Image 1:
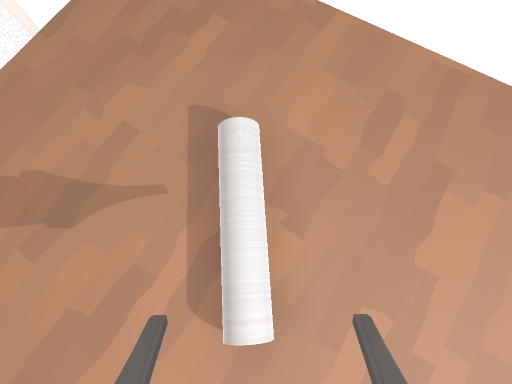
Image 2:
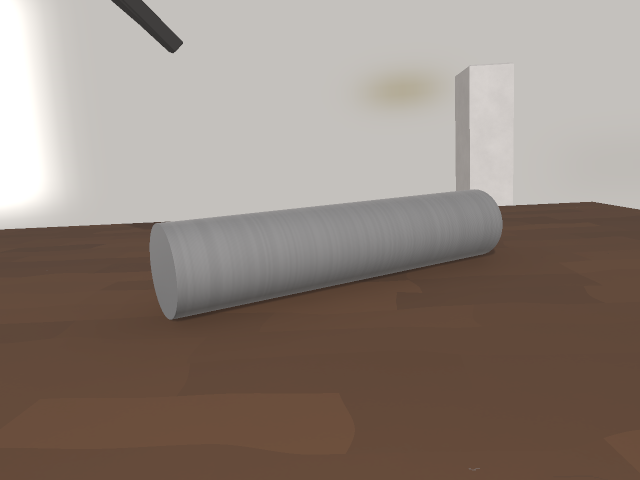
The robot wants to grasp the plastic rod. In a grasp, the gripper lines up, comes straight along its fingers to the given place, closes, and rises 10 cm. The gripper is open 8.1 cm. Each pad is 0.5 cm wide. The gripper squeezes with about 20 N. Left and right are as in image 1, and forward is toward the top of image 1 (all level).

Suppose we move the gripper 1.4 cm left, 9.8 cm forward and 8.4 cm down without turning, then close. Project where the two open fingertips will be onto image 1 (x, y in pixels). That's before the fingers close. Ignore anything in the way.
[190, 175] and [292, 174]

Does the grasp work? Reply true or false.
true

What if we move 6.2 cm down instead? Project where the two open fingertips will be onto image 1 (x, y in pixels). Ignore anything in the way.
[195, 308] and [324, 307]

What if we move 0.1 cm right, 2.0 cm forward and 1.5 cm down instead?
[181, 272] and [341, 271]

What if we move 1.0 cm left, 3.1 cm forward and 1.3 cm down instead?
[160, 250] and [320, 249]

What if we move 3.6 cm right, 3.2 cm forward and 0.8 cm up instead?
[250, 242] and [433, 240]

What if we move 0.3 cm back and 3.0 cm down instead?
[183, 318] and [336, 318]

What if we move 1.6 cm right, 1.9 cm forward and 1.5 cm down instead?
[211, 275] and [372, 274]
